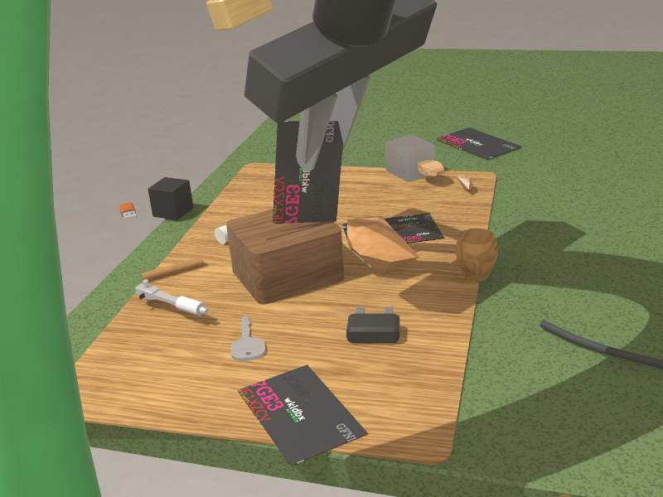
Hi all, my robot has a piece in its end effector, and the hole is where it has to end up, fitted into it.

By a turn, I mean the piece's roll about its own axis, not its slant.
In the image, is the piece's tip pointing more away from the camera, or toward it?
away
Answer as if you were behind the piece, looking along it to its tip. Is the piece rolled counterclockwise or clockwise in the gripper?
clockwise
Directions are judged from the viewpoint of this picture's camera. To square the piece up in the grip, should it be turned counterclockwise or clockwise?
counterclockwise
